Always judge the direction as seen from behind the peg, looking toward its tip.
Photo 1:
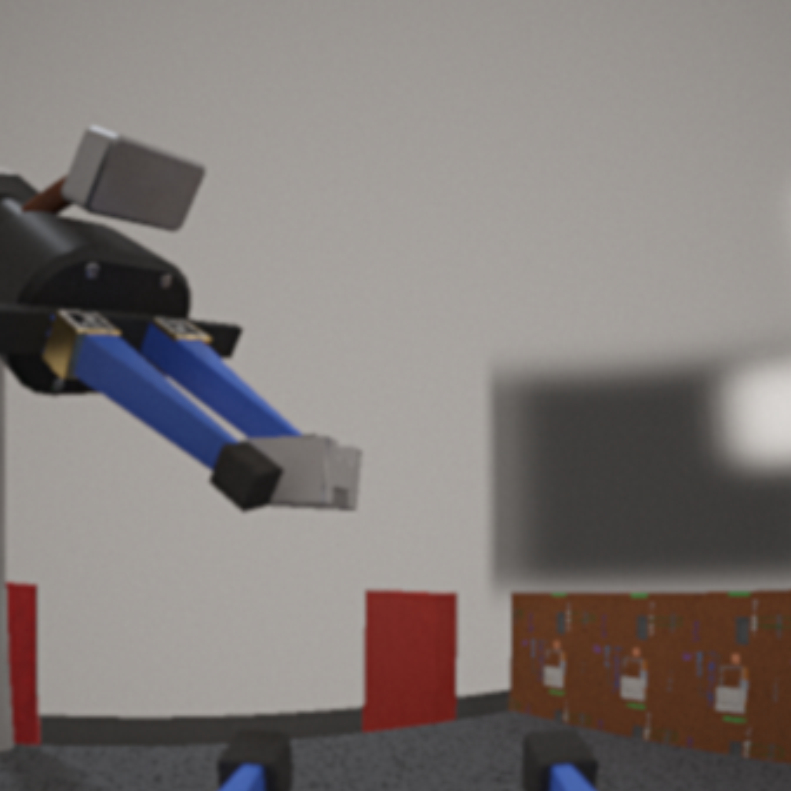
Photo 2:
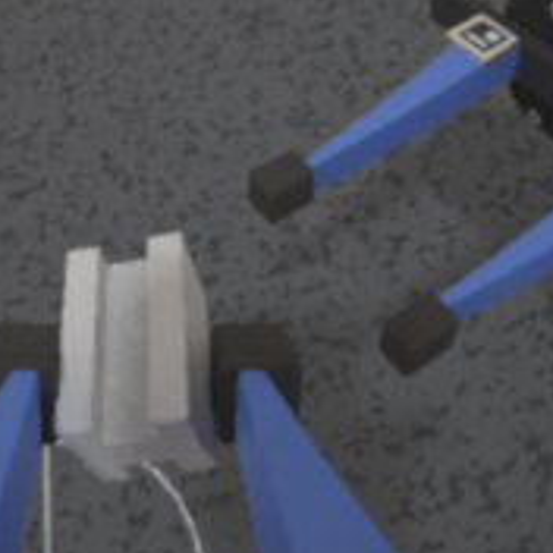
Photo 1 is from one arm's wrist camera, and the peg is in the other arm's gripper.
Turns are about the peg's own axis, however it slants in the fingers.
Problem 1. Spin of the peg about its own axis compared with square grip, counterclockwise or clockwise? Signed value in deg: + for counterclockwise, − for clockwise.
+16

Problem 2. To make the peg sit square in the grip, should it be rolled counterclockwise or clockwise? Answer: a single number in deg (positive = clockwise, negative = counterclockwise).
+16
